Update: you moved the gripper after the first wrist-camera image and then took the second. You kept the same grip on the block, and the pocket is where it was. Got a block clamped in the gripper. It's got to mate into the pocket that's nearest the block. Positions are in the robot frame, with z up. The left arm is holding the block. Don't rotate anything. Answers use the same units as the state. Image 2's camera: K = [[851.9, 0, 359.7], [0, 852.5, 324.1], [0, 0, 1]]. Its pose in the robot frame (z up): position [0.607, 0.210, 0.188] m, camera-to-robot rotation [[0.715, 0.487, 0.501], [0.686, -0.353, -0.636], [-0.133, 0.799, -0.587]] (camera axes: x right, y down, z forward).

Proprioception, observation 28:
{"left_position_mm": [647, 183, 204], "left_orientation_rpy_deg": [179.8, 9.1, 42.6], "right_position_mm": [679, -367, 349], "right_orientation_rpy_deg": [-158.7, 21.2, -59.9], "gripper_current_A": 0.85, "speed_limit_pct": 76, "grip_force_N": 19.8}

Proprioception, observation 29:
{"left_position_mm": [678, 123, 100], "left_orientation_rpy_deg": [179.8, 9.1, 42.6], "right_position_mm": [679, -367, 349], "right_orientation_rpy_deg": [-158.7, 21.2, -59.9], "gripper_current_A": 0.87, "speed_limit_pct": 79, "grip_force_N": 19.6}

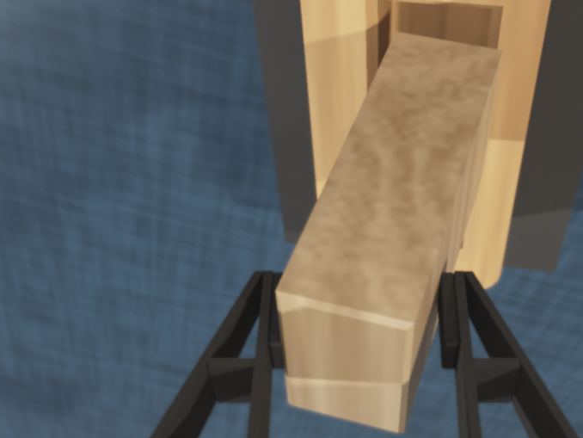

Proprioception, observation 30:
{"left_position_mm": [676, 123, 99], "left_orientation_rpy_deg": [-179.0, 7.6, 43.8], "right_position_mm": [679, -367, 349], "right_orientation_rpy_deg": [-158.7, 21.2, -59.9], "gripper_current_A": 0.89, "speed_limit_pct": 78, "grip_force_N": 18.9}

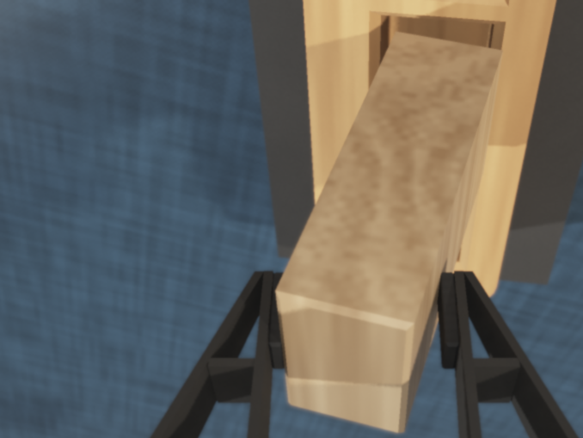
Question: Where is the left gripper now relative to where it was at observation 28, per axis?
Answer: [29, -60, -105]
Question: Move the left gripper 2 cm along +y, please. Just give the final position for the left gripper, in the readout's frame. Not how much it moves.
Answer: [676, 143, 99]
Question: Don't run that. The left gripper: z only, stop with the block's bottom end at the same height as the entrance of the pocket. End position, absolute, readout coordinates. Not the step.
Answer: [676, 123, 96]
